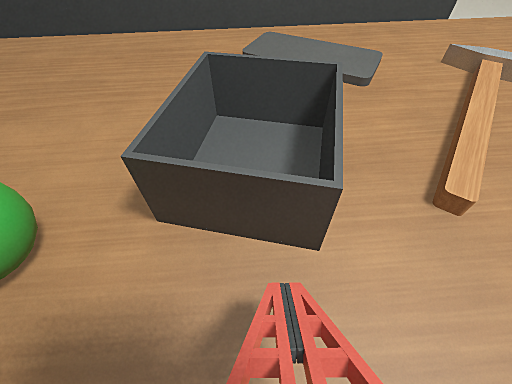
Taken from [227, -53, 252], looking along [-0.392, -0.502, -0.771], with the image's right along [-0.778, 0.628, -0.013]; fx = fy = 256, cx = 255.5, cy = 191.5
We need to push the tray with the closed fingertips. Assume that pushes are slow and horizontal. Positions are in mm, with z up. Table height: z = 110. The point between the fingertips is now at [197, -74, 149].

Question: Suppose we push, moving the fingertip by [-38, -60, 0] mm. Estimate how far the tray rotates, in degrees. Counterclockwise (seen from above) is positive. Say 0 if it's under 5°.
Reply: 0

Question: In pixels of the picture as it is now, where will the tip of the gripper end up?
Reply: [261, 164]

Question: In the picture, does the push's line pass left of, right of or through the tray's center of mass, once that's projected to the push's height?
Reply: Through it

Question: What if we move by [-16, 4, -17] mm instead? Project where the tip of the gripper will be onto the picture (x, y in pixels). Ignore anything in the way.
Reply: [313, 286]

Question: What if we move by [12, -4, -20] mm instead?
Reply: [255, 313]

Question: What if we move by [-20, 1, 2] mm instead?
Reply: [320, 259]

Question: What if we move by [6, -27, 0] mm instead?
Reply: [231, 248]
